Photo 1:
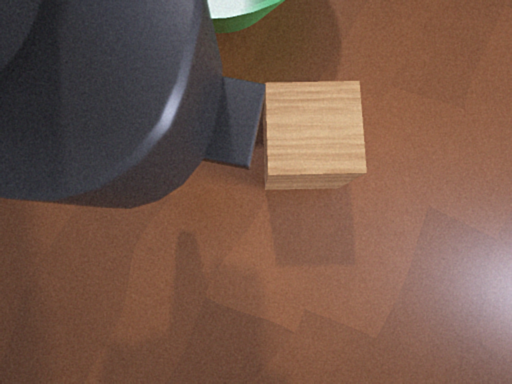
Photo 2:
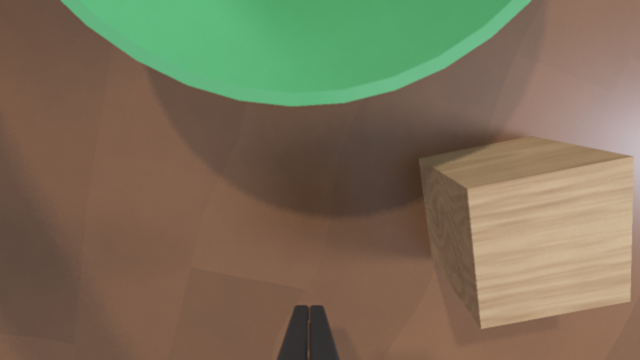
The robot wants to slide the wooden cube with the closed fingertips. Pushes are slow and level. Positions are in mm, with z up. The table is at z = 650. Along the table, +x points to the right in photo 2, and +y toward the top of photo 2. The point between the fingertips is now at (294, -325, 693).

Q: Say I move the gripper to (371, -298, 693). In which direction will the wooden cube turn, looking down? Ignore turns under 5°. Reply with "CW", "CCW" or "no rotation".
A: no rotation

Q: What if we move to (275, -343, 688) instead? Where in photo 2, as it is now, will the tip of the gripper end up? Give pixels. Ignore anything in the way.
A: (260, 343)

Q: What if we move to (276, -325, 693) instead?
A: (260, 313)

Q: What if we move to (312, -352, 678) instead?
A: (349, 343)
